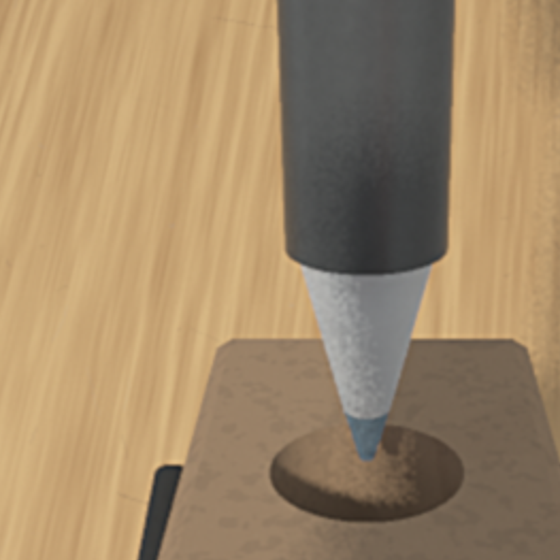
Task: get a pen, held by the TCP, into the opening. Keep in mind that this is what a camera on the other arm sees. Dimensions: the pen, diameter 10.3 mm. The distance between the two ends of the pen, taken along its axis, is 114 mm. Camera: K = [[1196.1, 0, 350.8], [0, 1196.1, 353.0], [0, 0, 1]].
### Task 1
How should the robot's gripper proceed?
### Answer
It's lined up and straight, so guide it straight in.
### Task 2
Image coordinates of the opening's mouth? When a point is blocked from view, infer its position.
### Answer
(366, 469)
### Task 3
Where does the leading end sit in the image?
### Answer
(366, 457)
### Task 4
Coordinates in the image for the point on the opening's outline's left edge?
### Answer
(269, 469)
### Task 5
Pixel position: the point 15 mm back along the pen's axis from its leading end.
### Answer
(366, 247)
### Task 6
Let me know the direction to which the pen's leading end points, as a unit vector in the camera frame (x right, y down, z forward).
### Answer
[0.01, 0.91, 0.42]
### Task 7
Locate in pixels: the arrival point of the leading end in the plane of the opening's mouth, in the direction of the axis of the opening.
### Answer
(366, 469)
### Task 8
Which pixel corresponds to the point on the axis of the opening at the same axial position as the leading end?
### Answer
(366, 457)
